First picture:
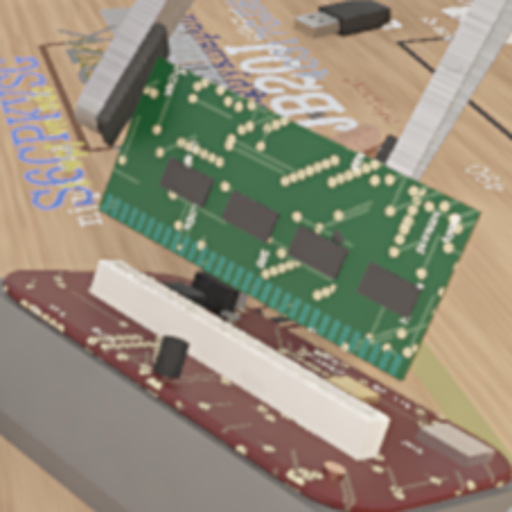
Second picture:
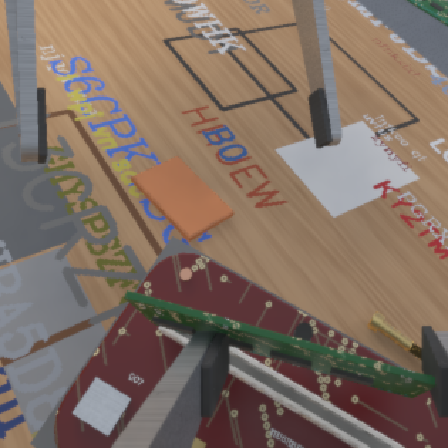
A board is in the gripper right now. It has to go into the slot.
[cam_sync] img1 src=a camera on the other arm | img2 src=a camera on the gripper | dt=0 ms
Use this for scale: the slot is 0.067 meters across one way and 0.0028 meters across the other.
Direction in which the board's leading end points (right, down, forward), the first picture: [-0.38, 0.90, 0.22]
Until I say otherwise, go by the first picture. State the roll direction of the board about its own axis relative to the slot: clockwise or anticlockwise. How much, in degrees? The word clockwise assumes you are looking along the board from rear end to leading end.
Anticlockwise, 13 deg
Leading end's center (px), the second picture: (281, 357)
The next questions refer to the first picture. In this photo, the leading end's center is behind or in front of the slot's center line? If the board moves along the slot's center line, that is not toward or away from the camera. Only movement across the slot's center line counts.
In front
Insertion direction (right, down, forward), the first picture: [-0.30, 0.93, 0.21]
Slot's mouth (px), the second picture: (279, 386)
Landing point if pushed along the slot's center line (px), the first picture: (225, 338)
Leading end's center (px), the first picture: (240, 290)
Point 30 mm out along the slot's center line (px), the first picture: (282, 173)
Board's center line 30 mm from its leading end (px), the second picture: (277, 337)
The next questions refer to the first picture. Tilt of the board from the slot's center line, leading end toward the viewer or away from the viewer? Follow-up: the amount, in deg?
Away, 1 deg
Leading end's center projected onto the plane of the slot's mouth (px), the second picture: (279, 362)
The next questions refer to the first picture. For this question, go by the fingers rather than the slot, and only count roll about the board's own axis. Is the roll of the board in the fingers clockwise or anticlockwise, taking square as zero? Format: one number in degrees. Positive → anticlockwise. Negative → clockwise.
-15
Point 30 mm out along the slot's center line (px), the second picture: (287, 373)
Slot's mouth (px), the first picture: (231, 331)
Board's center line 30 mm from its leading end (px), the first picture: (307, 131)
